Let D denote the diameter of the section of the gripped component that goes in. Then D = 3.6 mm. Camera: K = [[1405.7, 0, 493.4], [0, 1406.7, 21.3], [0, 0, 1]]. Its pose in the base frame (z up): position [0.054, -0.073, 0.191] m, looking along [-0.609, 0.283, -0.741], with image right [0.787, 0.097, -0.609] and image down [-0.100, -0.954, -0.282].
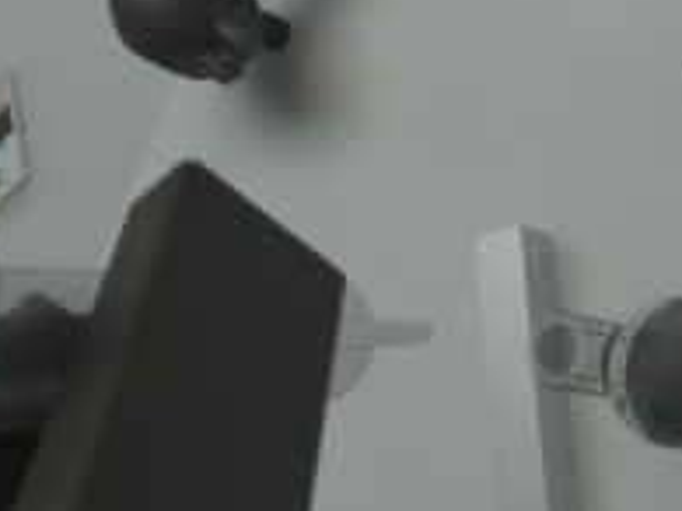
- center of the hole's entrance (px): [556, 349]
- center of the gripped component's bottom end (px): [425, 332]
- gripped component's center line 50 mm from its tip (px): [128, 342]
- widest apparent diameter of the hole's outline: 50 px
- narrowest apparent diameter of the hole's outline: 39 px
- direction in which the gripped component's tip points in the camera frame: [0.56, 0.16, 0.82]
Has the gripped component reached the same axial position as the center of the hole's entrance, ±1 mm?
no
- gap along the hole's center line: 24 mm
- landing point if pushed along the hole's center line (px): [533, 351]
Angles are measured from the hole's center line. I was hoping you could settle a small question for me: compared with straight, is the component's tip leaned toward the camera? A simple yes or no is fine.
No
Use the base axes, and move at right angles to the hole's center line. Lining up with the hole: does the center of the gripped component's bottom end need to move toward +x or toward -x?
+x
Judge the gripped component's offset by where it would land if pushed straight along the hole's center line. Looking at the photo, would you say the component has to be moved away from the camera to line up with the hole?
No
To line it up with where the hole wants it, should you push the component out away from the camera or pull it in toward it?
Pull in
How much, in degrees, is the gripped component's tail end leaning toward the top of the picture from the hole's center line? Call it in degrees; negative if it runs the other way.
-7
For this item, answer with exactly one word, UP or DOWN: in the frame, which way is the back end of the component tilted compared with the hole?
DOWN
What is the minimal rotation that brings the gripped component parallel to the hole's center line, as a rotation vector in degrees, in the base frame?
[-8, -4, 0]
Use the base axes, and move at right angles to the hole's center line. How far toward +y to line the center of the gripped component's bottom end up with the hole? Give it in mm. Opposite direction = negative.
1
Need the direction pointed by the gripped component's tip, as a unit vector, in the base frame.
[-0.07, 0.13, -0.99]
